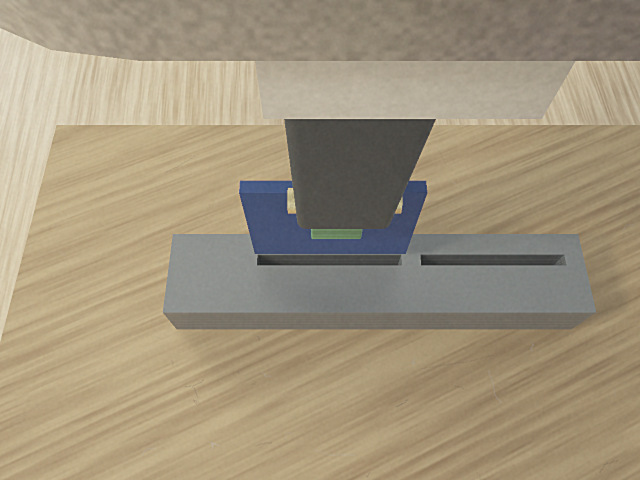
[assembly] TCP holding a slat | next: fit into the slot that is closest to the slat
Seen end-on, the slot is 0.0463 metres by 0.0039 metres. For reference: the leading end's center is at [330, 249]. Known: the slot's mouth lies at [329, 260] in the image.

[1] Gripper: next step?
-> It's lined up and straight, so slide it straight in.
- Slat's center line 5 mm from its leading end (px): [330, 242]
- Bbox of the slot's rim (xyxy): [256, 254, 402, 265]
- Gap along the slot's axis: 0.86 cm
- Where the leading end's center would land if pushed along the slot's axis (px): [329, 260]
